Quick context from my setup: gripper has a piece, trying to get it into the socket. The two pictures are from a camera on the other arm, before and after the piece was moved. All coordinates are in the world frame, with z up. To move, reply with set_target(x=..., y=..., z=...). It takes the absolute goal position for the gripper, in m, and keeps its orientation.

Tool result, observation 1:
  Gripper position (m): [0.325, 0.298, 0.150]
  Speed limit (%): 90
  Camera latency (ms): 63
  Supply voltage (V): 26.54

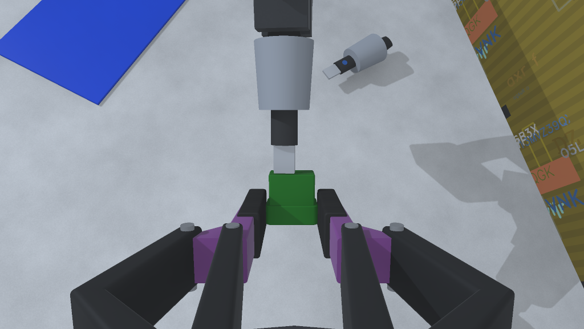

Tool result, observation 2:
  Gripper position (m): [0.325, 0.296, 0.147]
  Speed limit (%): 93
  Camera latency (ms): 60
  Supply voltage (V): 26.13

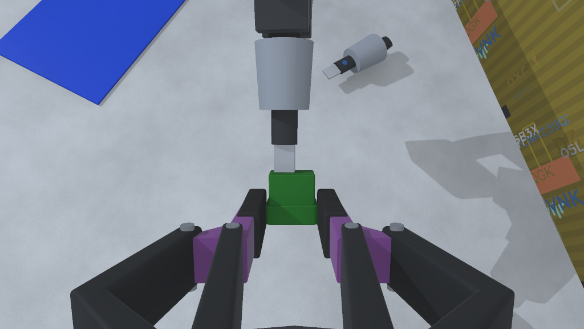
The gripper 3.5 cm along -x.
set_target(x=0.290, y=0.296, z=0.147)
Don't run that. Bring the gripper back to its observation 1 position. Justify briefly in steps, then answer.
Now at [0.325, 0.296, 0.147]
Move by [0.000, 0.002, 0.003]
x: 0.325 + 0.000 = 0.325
y: 0.296 + 0.002 = 0.298
z: 0.147 + 0.003 = 0.150
=> set_target(x=0.325, y=0.298, z=0.150)
